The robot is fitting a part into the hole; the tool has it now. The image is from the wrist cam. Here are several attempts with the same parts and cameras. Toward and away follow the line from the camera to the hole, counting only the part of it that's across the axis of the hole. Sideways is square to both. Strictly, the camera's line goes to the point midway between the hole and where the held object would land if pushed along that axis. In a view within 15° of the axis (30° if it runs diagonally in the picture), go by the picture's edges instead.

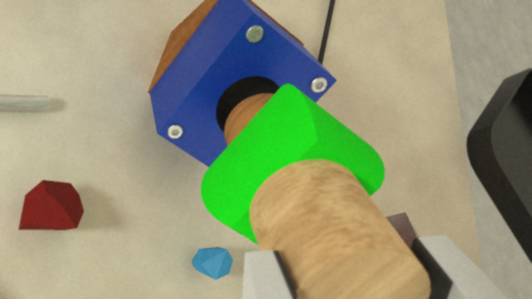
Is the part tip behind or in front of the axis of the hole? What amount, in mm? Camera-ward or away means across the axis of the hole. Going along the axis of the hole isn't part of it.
0 mm

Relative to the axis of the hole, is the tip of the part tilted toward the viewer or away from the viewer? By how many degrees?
0.0 degrees

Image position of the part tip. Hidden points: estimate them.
(259, 126)

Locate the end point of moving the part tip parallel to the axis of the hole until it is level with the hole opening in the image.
(250, 109)

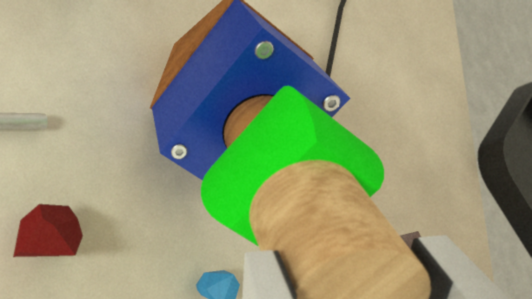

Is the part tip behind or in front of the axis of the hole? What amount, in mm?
0 mm

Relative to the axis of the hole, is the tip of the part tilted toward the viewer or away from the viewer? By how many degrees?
Away, 0.4 degrees

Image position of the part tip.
(259, 129)

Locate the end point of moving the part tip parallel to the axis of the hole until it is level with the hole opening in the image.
(258, 128)

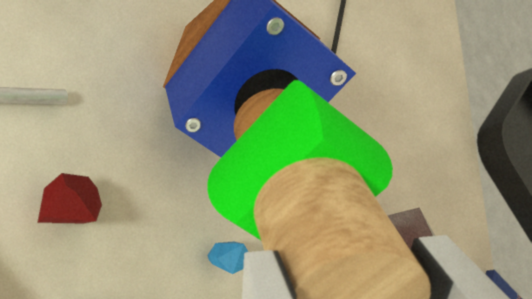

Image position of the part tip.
(269, 122)

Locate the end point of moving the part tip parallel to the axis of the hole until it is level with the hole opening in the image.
(259, 104)

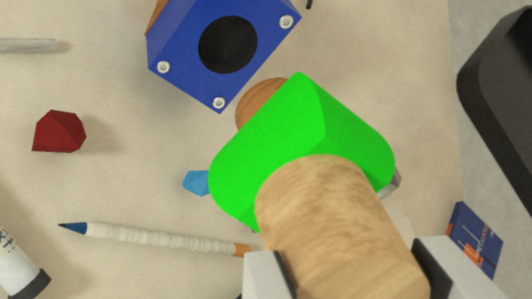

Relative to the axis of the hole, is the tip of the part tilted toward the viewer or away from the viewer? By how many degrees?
0.0 degrees

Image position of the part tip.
(271, 110)

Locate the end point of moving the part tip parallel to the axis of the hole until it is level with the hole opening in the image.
(242, 43)

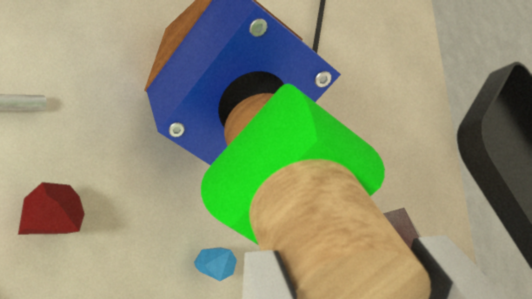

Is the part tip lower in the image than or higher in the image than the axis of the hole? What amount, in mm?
Lower, 4 mm

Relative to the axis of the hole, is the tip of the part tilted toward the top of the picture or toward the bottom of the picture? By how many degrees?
Up, 0.1 degrees

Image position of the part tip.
(259, 126)

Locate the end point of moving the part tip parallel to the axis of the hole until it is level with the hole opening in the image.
(251, 114)
